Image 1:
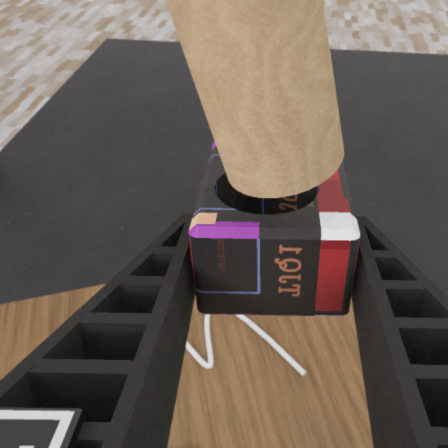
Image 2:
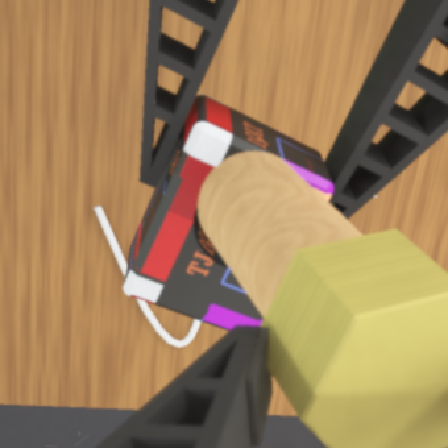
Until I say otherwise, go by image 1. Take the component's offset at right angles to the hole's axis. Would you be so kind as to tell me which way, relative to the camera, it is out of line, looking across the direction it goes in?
Toward the camera
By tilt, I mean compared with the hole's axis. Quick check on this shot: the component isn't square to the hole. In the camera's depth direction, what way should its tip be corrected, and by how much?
Toward the camera, 7°
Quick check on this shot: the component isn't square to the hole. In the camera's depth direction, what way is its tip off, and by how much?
Away from the camera, 7°
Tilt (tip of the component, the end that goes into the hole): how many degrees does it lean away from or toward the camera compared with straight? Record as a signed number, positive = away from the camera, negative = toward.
7°
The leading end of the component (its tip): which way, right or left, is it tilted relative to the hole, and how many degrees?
Right, 13°
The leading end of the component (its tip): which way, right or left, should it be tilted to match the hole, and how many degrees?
Left, 13°
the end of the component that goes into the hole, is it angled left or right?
right
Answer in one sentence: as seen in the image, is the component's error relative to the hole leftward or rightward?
Its error is rightward.
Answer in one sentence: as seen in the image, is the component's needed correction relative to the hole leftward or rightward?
Its needed correction is leftward.
